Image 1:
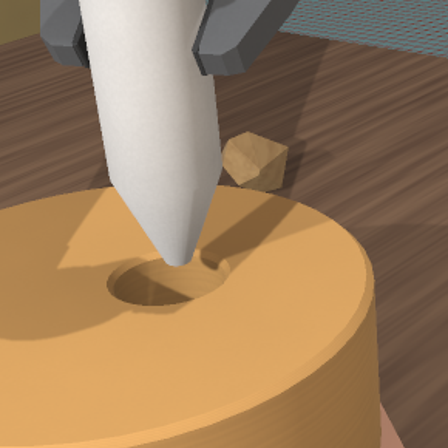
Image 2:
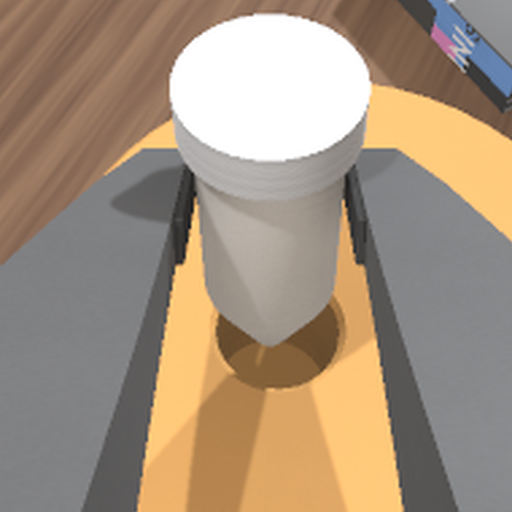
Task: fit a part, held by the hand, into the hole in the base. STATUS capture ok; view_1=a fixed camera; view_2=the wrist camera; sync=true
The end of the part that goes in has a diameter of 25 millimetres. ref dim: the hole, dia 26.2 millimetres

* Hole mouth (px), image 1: (168, 275)
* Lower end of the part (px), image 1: (178, 259)
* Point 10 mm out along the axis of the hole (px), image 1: (162, 236)
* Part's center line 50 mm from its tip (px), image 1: (149, 47)
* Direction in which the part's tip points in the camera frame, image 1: [0.04, 0.81, 0.58]
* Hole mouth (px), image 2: (277, 327)
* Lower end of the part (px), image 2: (270, 332)
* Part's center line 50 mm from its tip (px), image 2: (270, 185)
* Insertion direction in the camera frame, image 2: [-0.04, 0.63, 0.77]
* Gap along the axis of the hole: 3.0 mm
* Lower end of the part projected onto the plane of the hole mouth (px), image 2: (269, 339)
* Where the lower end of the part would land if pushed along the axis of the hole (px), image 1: (180, 270)
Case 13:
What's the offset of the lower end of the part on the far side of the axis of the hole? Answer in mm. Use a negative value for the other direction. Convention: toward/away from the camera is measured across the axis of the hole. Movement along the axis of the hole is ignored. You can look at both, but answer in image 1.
+1.7
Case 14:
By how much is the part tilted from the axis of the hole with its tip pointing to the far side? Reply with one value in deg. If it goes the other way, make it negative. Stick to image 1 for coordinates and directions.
+3
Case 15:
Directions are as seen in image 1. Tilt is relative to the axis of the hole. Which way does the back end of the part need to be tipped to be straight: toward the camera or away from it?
The back end needs to be tipped away from the camera.
